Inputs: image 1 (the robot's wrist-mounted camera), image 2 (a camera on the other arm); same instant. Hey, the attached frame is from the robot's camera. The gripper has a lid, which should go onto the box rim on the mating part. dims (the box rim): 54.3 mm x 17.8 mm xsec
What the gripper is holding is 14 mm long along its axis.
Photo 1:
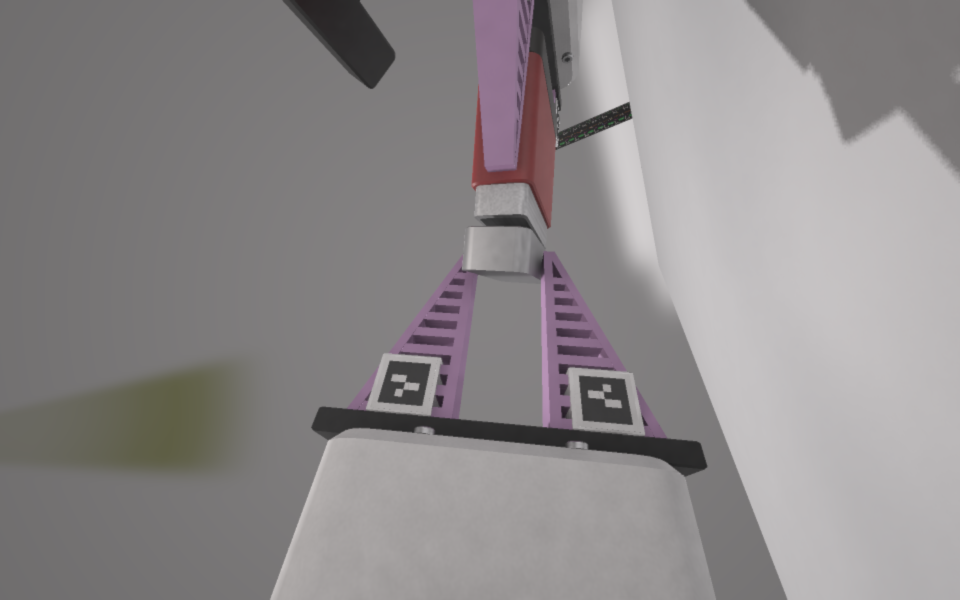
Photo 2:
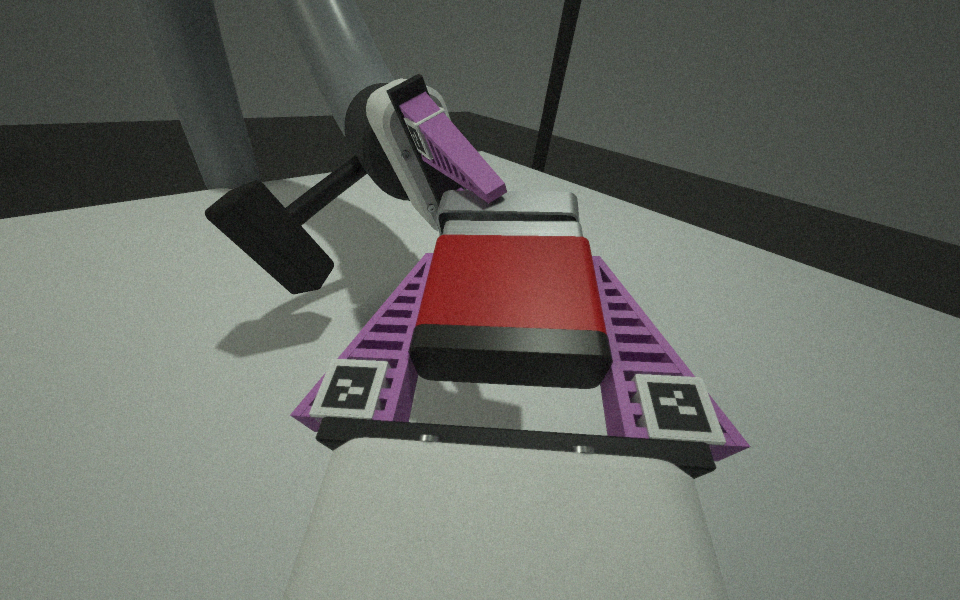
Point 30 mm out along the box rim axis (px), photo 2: [512, 196]
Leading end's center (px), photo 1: [513, 243]
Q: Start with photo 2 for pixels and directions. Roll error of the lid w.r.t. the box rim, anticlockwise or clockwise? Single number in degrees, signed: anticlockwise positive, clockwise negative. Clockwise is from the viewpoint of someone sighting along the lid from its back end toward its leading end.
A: -1
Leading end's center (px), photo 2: [505, 232]
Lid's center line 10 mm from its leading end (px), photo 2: [507, 217]
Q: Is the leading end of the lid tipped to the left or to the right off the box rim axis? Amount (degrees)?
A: 2° left
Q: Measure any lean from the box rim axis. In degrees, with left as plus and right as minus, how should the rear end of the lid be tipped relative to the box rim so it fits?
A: +2°
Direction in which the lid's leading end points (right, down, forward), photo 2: [-0.12, 0.80, -0.59]
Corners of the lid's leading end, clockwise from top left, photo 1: [461, 225], [530, 226], [549, 255], [504, 253]
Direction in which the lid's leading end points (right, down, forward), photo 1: [0.08, -1.00, -0.01]
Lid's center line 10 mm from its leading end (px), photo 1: [511, 268]
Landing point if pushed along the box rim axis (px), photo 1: [514, 234]
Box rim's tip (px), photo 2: [511, 238]
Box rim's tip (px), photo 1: [515, 235]
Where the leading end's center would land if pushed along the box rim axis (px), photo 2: [505, 238]
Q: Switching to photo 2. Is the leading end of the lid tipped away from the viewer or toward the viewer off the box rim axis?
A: Away
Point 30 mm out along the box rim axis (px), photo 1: [511, 310]
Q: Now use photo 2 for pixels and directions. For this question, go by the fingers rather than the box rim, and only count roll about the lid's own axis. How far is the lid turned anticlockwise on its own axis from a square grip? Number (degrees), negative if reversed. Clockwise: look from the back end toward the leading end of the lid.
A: +13
